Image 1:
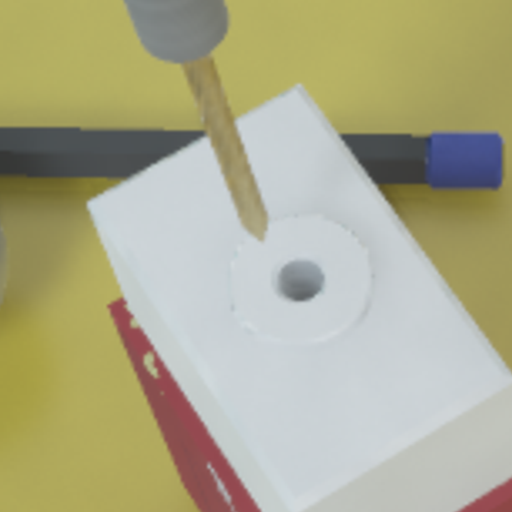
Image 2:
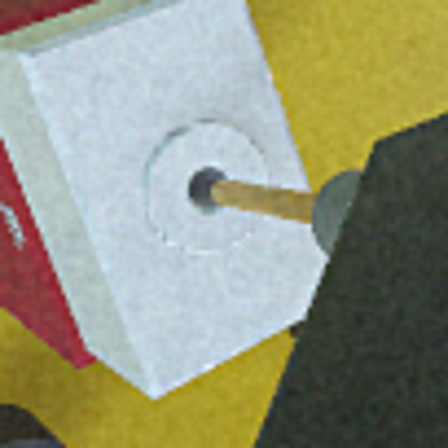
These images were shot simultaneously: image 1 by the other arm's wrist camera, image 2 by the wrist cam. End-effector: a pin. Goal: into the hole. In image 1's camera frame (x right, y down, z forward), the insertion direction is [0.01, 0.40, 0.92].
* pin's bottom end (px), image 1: (262,241)
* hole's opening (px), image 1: (300,277)
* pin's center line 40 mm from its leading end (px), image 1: (187,35)
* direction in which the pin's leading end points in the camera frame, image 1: [0.08, 0.43, 0.90]
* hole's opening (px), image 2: (210,188)
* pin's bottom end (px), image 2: (212,190)
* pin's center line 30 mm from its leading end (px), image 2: (306,207)
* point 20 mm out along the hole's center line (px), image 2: (274,206)
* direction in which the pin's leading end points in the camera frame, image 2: [-0.51, 0.03, 0.86]
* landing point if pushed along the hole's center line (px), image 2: (186,182)
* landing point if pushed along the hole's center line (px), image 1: (271,275)
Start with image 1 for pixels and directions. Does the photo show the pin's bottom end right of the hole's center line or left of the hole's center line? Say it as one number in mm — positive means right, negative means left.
-3.3
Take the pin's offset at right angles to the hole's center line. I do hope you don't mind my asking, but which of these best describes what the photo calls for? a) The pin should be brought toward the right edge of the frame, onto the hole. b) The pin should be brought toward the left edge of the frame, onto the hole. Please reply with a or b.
a
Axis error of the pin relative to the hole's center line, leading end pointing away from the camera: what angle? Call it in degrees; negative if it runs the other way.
-3
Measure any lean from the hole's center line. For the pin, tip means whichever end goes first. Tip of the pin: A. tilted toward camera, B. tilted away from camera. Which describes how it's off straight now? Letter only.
A
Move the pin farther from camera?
No
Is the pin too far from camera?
Yes
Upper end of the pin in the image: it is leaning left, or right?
left
